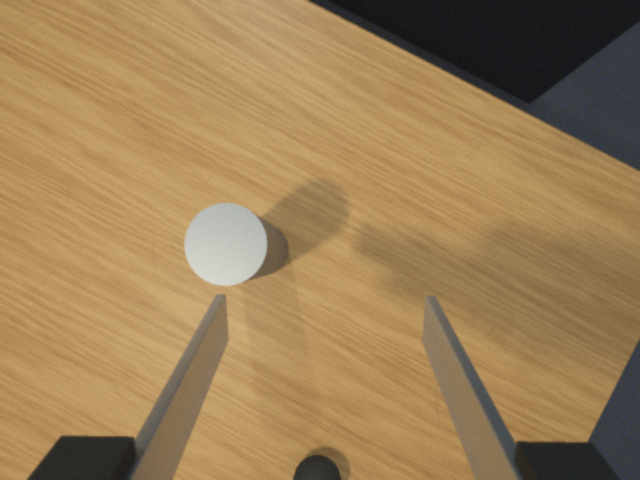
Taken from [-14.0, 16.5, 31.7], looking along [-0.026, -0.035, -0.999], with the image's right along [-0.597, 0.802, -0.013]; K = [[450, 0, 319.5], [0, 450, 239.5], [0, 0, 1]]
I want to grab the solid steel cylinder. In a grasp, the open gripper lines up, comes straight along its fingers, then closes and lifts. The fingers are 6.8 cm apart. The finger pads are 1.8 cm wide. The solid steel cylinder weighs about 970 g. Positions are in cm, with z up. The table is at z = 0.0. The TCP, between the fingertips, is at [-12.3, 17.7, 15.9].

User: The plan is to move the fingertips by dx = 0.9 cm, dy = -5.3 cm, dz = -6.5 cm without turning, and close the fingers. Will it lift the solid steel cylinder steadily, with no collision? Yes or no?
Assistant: Yes
